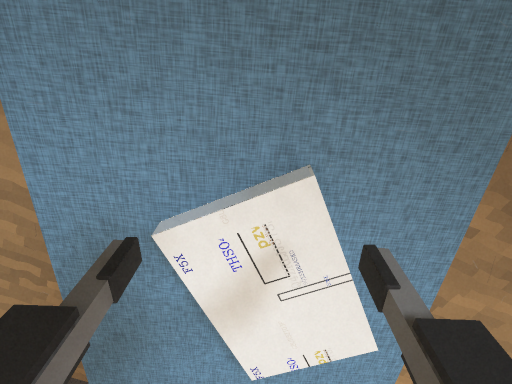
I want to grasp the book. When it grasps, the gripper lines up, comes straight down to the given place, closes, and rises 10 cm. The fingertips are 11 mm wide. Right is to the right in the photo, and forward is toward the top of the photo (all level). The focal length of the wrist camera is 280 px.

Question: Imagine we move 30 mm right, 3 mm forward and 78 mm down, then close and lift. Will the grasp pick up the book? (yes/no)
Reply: no
